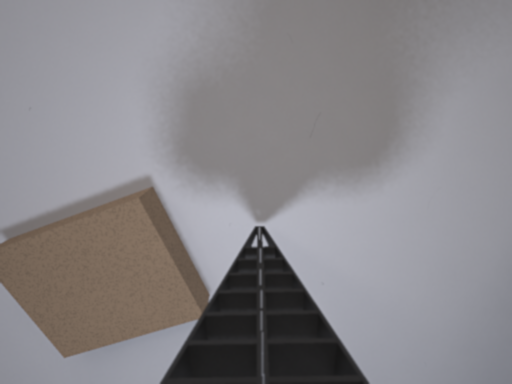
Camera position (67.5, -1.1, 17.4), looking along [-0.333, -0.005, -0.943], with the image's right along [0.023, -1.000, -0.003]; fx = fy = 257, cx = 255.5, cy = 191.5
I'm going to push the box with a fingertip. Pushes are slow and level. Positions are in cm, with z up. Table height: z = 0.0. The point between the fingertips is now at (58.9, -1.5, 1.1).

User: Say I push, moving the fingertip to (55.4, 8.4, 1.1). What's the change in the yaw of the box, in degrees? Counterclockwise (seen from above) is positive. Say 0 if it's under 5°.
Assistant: 0

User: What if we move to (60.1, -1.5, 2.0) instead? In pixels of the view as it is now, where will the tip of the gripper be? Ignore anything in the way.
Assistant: (260, 220)

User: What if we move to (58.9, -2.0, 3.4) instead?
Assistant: (267, 247)

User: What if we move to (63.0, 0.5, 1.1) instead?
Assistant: (230, 172)

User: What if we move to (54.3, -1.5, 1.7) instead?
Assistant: (258, 288)

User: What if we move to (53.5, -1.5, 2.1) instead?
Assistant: (257, 301)

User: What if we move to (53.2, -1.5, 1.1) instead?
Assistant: (257, 294)

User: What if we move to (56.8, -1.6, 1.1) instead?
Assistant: (259, 254)
